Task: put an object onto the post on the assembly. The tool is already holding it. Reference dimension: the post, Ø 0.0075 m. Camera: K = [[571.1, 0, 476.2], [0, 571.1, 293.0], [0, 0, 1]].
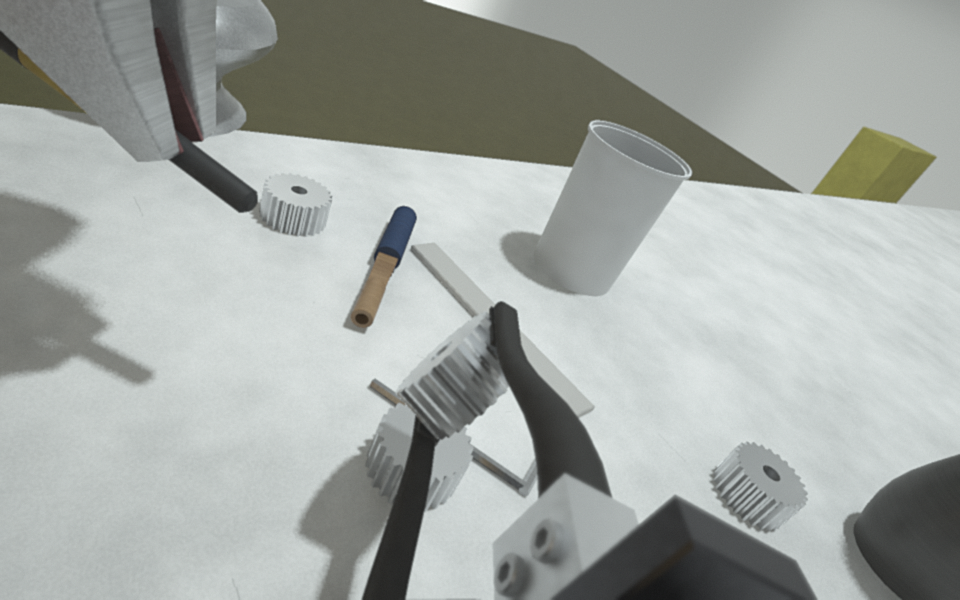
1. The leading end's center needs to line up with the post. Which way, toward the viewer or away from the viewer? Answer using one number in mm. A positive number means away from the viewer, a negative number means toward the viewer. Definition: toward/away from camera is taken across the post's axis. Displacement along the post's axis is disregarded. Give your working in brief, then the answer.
Leading end at (441, 351), post at (252, 205)
Gap along the axis ≈ 63.8 mm
Pushed straight on, it lands at (244, 203)
Its miss has a component of 6.9 px toward the viewer
Scale that way ≈ 1.44 px/mm
Offset = 6.9 / 1.44 = 4.8 mm
Final answer: 4.8
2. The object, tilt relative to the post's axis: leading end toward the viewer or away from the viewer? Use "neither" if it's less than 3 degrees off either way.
Toward
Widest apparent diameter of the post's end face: 16 px
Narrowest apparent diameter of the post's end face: 6 px
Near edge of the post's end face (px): (250, 203)
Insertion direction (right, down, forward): [-0.80, -0.60, -0.03]
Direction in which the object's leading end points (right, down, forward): [-0.66, -0.75, -0.09]
